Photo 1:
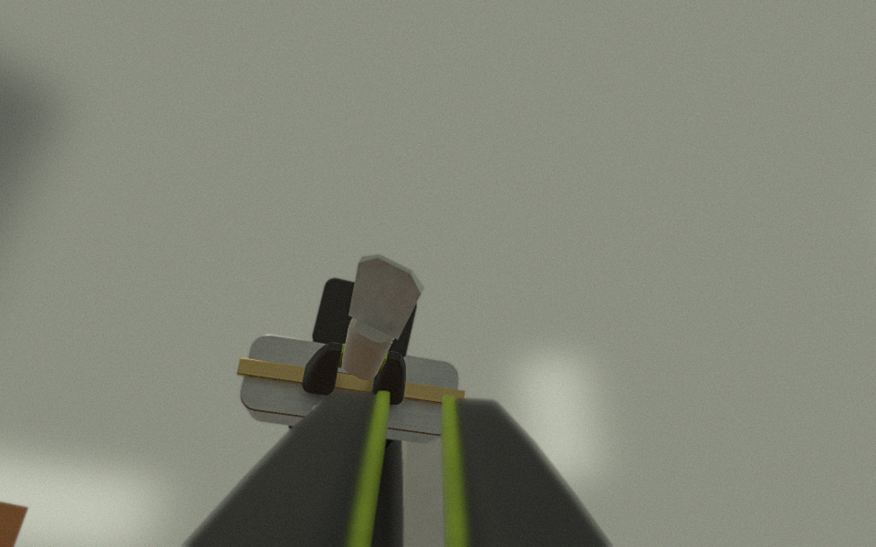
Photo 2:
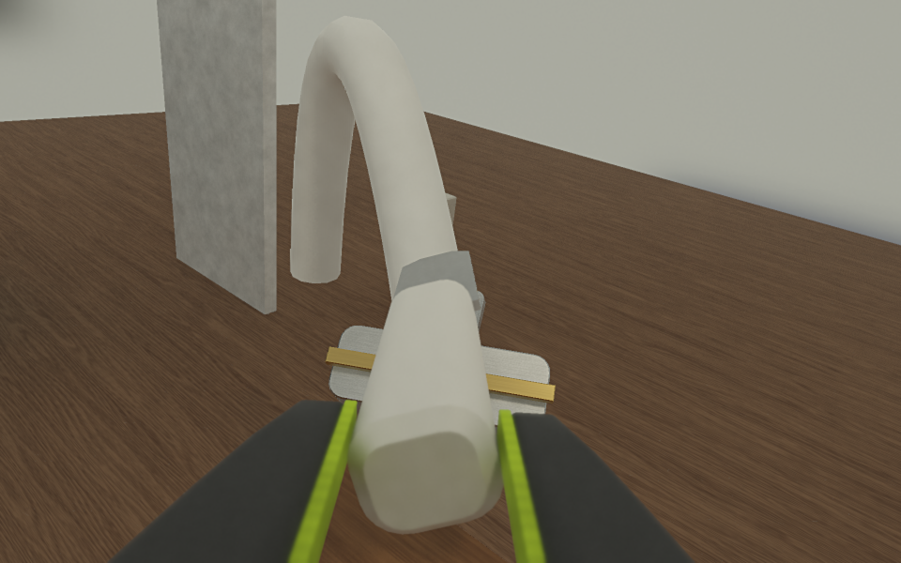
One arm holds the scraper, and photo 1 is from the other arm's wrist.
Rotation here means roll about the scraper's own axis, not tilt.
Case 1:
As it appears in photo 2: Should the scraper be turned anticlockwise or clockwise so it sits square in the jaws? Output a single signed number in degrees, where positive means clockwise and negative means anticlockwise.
+18

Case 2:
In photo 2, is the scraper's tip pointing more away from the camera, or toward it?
Away

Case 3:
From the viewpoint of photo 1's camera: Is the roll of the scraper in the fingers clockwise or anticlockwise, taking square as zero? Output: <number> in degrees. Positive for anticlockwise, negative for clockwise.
-18

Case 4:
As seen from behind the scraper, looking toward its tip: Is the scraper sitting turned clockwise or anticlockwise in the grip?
Anticlockwise
